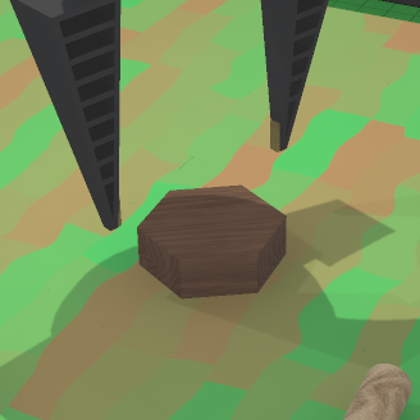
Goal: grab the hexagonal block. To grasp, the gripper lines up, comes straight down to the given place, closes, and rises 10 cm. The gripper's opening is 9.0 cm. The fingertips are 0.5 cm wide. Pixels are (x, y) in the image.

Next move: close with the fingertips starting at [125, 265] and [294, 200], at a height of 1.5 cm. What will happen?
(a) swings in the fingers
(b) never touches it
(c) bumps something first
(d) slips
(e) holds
e
